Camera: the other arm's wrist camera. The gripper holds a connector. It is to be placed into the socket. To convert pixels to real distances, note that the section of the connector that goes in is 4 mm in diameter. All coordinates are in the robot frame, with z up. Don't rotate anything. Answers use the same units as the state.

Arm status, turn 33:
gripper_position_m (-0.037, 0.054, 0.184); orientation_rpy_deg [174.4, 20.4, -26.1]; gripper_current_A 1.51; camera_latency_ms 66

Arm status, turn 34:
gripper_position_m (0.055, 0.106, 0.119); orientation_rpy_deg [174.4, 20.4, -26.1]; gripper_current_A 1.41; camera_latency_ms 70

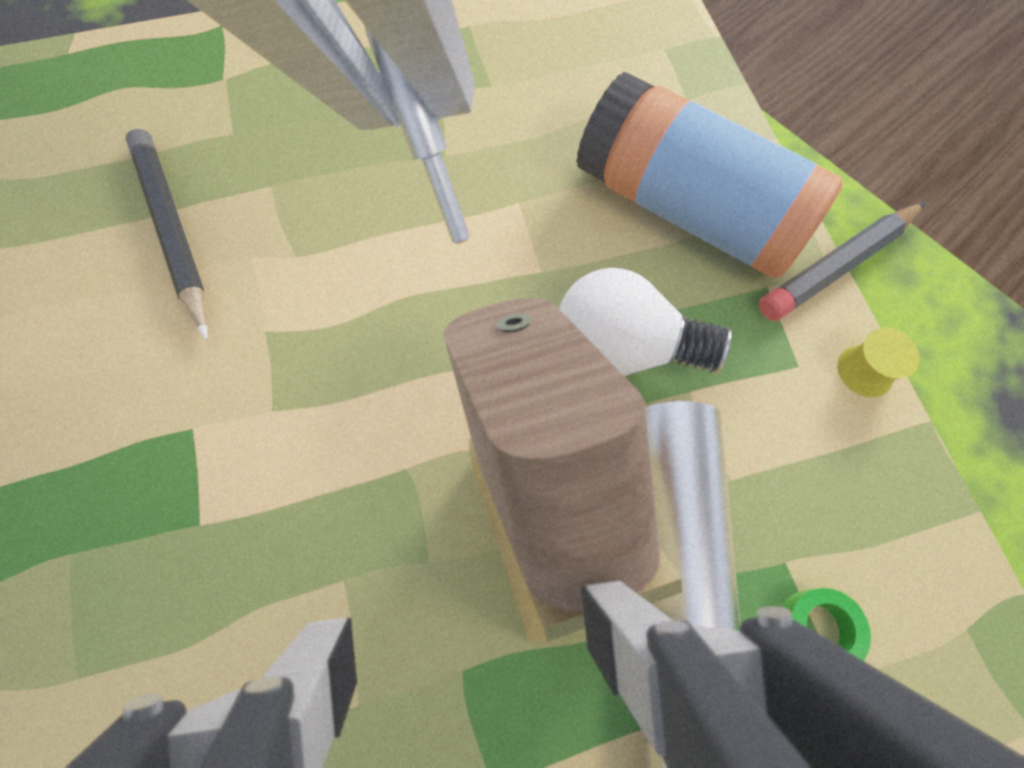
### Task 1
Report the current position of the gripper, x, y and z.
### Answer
(0.055, 0.106, 0.119)
